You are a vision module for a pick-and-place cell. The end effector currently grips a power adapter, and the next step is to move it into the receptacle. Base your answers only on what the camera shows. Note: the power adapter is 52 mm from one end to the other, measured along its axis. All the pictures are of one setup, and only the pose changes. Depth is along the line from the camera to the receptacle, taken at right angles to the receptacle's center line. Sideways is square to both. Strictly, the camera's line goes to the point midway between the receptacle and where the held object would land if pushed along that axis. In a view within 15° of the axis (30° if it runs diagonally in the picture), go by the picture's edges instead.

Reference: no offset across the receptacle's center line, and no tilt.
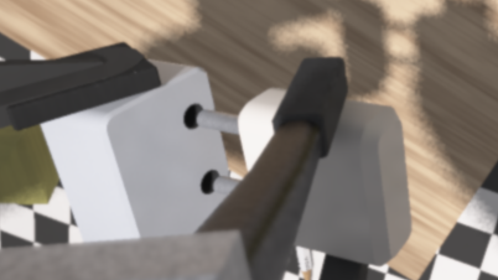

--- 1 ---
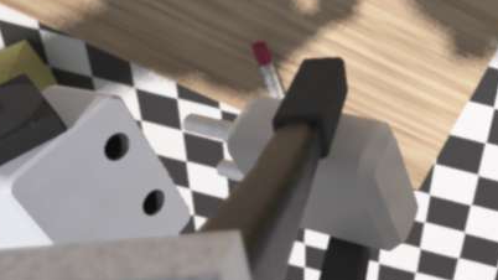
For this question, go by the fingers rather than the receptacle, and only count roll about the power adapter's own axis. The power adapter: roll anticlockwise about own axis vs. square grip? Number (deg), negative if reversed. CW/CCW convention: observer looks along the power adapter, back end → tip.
23.0
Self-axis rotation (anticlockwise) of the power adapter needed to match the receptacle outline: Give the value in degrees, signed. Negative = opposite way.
-9.2
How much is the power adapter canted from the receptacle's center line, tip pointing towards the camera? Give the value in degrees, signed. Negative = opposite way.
3.6

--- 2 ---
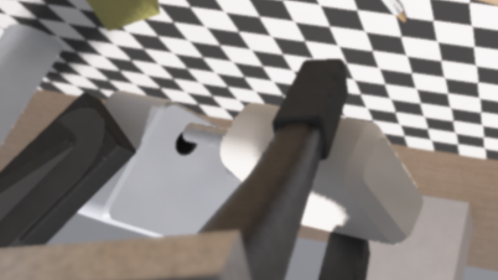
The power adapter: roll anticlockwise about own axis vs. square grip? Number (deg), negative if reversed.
29.0
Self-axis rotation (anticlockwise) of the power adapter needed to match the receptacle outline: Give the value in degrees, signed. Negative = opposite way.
10.7
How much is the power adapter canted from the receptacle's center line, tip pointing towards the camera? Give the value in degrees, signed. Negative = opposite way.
4.4

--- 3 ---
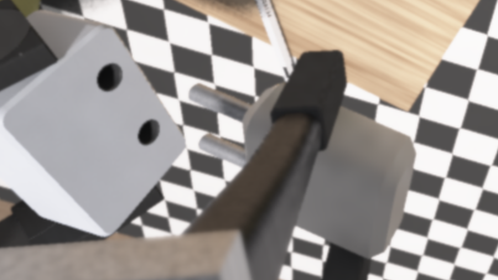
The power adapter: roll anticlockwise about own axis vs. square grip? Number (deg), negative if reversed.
17.7
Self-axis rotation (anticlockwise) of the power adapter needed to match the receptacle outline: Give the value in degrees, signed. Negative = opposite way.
3.4
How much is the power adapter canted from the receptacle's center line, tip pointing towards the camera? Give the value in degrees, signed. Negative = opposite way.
12.9

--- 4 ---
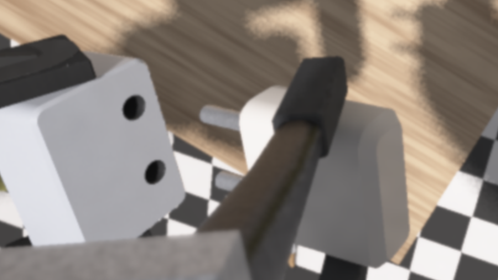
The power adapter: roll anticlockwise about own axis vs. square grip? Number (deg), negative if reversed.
0.0
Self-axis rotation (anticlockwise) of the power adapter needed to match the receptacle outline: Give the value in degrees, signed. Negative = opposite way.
1.8
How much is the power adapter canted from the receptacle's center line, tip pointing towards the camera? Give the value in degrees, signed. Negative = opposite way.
-0.8

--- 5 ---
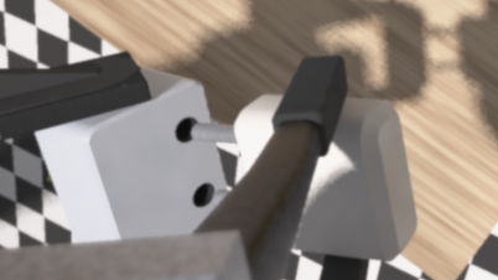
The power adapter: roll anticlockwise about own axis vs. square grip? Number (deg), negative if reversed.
0.1
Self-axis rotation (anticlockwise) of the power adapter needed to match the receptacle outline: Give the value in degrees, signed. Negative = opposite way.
-0.5
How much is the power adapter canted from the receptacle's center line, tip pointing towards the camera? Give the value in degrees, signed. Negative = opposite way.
4.6

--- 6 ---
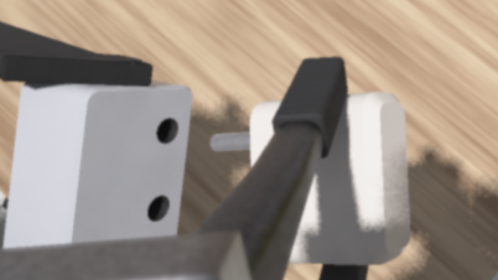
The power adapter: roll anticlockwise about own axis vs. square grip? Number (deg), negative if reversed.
-26.6
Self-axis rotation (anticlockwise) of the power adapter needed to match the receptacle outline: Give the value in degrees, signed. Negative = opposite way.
2.2
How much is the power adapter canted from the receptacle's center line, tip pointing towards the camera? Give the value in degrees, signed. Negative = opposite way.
-6.8

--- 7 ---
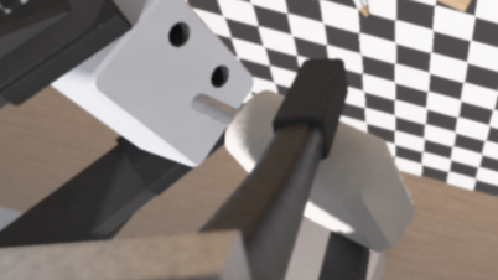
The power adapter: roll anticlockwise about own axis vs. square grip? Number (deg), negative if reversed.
28.7
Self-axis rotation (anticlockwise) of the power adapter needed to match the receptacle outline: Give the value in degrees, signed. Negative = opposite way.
3.0
